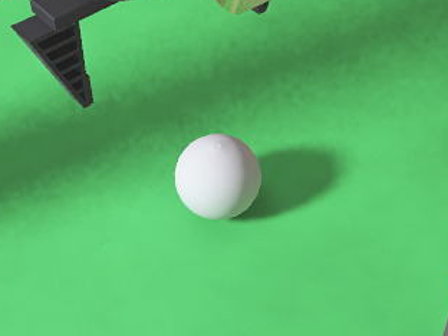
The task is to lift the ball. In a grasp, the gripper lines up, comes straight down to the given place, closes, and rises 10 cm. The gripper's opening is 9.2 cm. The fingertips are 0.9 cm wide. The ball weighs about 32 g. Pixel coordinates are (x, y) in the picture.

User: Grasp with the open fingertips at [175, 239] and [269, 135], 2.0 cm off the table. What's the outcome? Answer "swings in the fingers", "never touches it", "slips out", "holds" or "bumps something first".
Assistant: holds
